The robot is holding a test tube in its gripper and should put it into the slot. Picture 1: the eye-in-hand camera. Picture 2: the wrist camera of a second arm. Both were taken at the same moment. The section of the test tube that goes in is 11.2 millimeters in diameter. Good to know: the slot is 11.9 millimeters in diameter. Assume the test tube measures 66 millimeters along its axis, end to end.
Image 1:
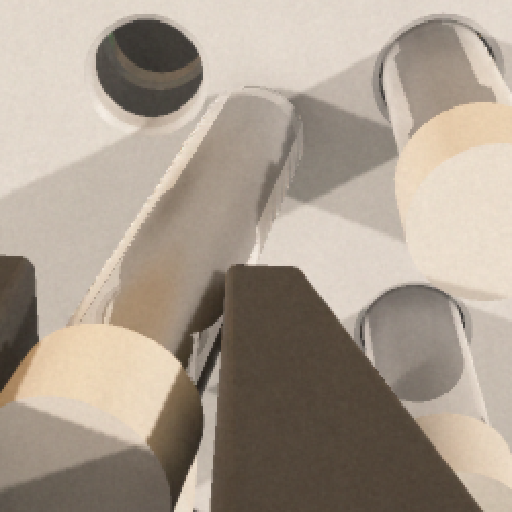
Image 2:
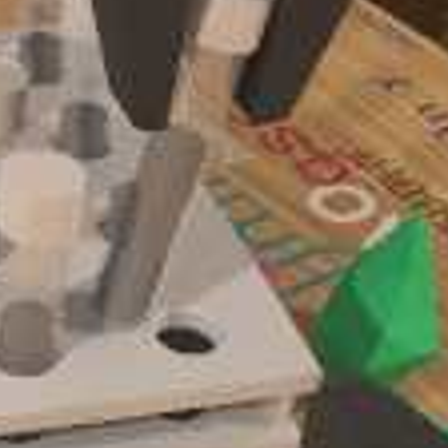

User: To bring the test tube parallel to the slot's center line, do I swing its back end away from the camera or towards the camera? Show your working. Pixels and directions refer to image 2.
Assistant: If it were straight, the test tube would be seen about 51° from end-on
It's seen about 55° from end-on
Its back end leans 55 - 51 = 4° away from the camera, so its tip points towards the camera
So: towards
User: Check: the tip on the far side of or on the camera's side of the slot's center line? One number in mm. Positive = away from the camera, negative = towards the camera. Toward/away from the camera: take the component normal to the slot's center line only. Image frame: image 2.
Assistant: 0.1
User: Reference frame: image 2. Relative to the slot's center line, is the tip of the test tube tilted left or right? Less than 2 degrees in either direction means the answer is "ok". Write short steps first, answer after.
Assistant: Tip at (117, 311)
50 mm back along its center line: (203, 67)
If it were straight, that would be at (154, 64)
The difference has a component of 49.2 px right
At about 6.48 px/mm, that's 49.2 / 6.48 = 7.6 mm
Its back end leans asin(7.6 / 50) = 9° that way, so its tip points left
So: left
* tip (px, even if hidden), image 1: (253, 133)
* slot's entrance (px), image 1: (146, 77)
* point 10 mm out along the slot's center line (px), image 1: (137, 108)
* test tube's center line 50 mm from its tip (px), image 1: (131, 364)
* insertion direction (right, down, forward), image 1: [0.10, -0.49, 0.87]
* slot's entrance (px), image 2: (188, 329)
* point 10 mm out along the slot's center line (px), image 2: (197, 285)
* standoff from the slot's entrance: 1.0 mm
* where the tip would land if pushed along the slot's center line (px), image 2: (116, 315)
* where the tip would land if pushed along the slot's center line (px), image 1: (253, 130)
